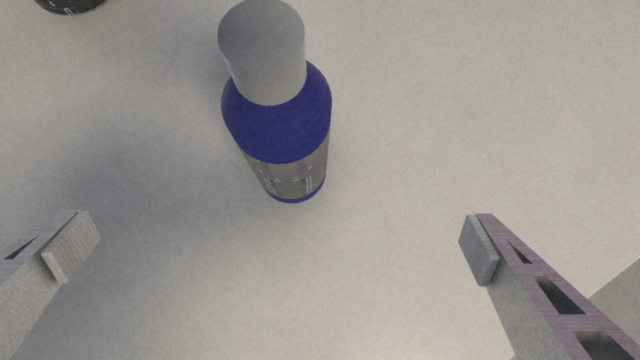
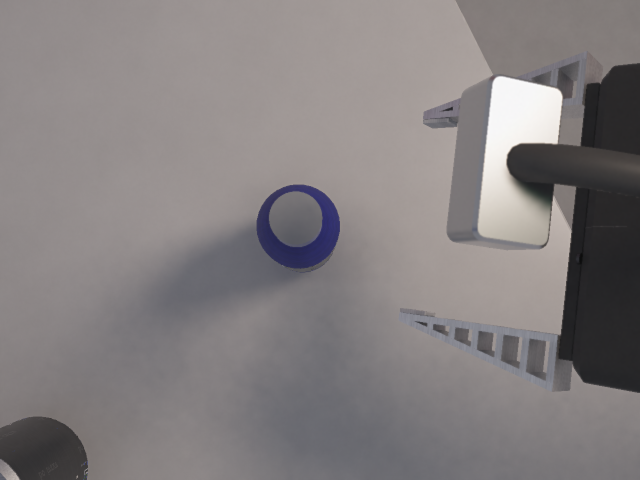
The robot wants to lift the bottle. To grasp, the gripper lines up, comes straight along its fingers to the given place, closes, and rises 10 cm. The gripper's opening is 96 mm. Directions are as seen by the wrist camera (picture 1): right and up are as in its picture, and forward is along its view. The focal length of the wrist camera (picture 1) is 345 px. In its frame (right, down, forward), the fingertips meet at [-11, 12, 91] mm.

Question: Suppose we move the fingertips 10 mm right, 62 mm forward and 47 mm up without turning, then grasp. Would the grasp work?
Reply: Yes.
